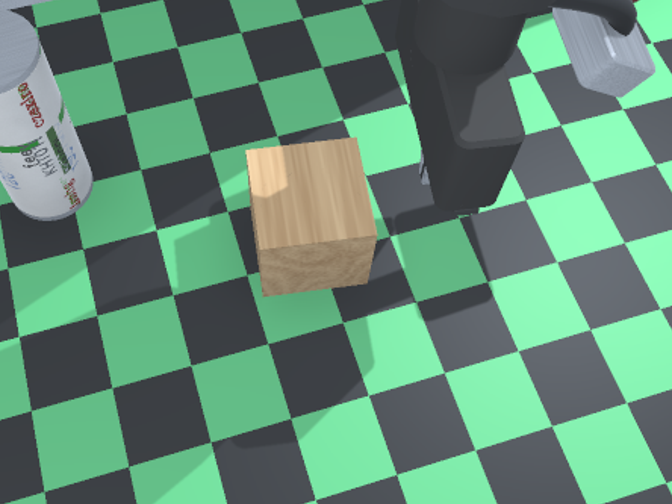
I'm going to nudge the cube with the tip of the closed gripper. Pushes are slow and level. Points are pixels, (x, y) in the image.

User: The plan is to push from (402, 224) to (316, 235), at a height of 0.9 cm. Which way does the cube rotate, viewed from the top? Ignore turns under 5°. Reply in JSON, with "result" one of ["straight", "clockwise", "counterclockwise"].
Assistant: {"result": "straight"}
